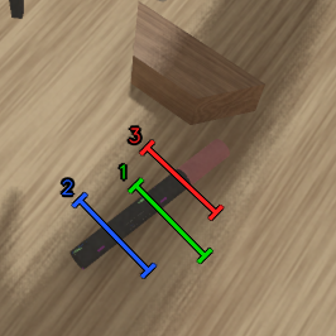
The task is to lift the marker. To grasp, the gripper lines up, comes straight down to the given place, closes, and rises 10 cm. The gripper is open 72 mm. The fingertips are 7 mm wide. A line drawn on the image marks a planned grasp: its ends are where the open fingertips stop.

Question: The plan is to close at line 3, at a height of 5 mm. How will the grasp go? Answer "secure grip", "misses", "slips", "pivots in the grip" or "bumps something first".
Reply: secure grip
